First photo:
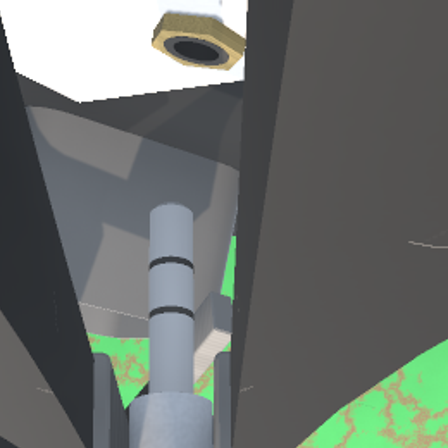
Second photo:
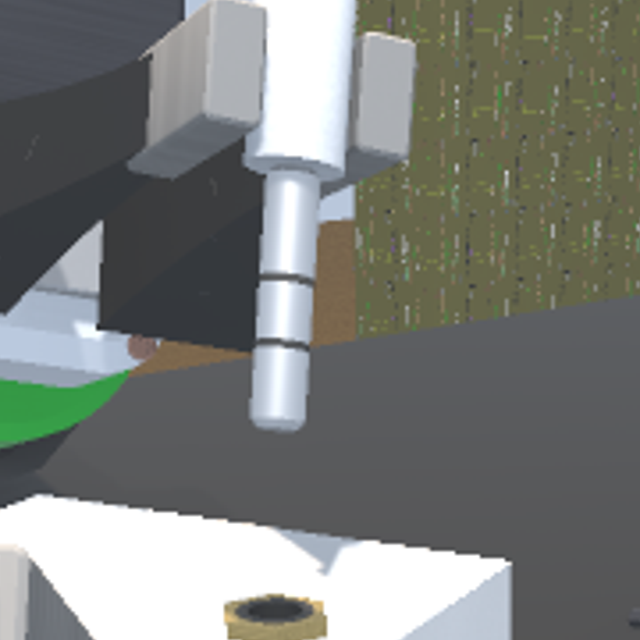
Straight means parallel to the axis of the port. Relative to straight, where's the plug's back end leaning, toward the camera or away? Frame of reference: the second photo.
It's leaning away from the camera.
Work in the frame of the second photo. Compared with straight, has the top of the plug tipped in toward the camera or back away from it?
It has tipped 19 degrees back away from the camera.
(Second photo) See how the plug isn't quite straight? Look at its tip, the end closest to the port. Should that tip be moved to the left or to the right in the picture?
Right
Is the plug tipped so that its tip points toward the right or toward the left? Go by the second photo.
Its tip points toward the left.
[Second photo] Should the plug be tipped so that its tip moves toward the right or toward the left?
Its tip should move toward the right.
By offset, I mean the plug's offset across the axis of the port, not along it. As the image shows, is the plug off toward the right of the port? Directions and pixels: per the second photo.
Yes
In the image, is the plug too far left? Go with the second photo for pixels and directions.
No
